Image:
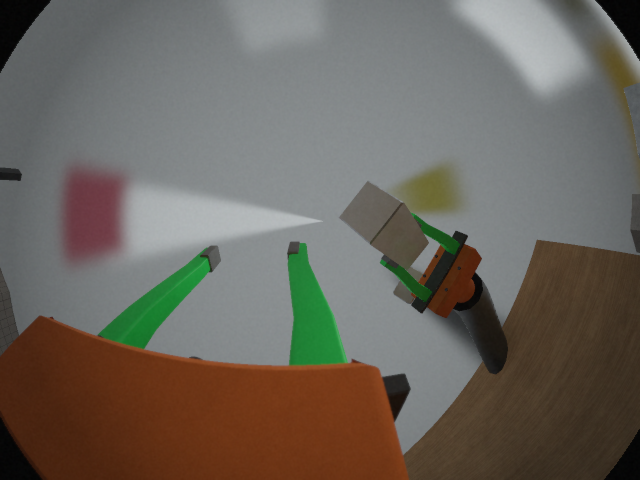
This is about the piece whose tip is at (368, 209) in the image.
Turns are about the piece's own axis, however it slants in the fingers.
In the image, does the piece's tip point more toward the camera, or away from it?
toward

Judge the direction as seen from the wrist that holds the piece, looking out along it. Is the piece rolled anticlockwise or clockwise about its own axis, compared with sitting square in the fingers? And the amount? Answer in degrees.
8.2 deg anticlockwise

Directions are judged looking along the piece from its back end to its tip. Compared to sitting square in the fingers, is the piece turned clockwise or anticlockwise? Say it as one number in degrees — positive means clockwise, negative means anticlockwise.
-8.2
